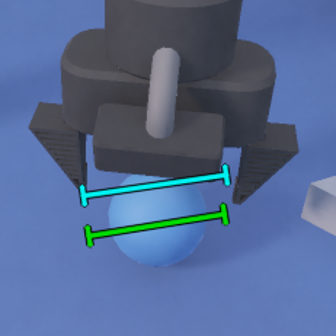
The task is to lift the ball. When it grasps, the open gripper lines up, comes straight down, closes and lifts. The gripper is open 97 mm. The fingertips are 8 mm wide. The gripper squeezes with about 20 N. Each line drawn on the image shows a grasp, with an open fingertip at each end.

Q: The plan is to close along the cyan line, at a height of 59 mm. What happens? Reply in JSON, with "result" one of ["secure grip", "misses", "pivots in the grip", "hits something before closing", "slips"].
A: {"result": "slips"}
